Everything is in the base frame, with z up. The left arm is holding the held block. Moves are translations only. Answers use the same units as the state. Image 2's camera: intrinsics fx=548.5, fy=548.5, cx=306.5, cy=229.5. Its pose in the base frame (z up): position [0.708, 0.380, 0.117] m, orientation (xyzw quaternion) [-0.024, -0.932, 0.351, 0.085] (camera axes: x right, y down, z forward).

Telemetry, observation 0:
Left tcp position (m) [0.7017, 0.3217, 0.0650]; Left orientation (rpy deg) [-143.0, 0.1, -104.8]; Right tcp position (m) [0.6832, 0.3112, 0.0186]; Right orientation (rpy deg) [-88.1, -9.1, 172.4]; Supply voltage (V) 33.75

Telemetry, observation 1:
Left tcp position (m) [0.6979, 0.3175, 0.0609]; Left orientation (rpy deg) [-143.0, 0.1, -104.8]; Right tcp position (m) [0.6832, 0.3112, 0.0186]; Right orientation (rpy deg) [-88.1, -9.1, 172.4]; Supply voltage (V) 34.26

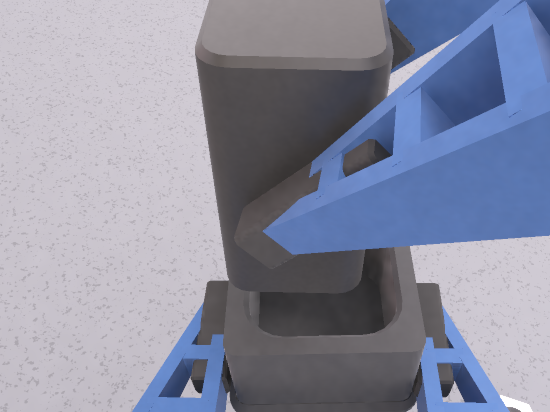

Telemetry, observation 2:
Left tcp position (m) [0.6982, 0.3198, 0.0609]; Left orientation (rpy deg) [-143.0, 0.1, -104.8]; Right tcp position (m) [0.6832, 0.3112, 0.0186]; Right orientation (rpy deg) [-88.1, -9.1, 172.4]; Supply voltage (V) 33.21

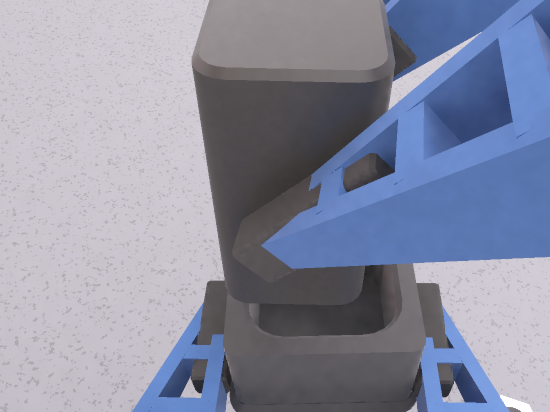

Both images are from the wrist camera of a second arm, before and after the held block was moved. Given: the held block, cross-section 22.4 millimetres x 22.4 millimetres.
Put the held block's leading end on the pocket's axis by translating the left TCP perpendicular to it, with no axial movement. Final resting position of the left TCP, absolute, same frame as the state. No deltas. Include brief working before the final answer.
Now at [0.6982, 0.3198, 0.0609]
Move by [-0.0051, -0.0042, 0.0008]
x: 0.6982 - 0.0051 = 0.6931
y: 0.3198 - 0.0042 = 0.3156
z: 0.0609 + 0.0008 = 0.0617
Final answer: [0.6931, 0.3156, 0.0617]
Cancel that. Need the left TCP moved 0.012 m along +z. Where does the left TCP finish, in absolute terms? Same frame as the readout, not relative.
[0.6982, 0.3198, 0.0729]
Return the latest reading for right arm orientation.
[-88.1, -9.1, 172.4]
